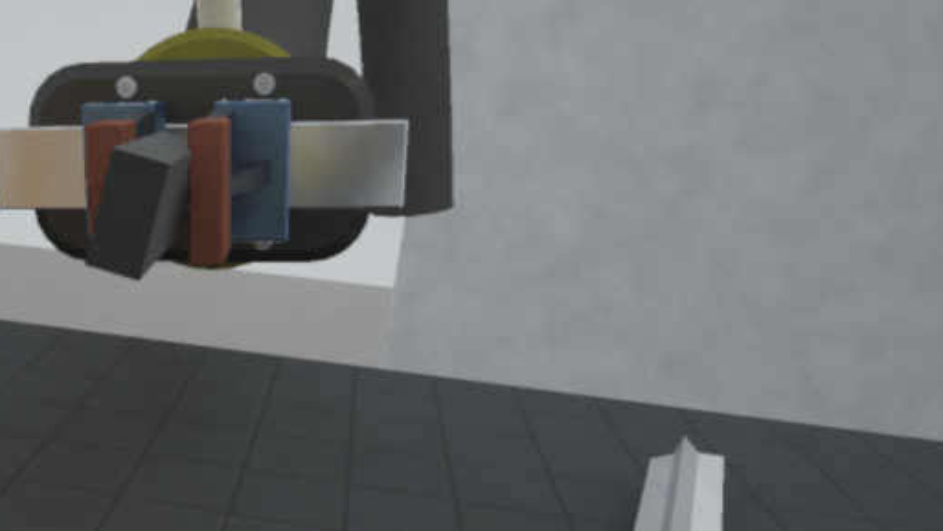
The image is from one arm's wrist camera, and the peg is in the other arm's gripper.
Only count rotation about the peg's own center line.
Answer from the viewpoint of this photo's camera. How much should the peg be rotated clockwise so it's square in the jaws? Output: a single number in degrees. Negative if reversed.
-16
